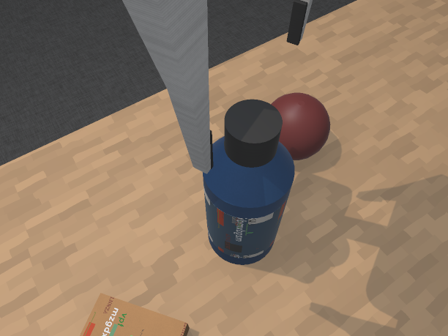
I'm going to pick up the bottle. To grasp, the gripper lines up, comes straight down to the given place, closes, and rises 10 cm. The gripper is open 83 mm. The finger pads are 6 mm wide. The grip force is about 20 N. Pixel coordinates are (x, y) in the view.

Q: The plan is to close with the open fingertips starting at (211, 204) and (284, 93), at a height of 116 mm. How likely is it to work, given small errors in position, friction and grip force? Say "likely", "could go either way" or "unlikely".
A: likely
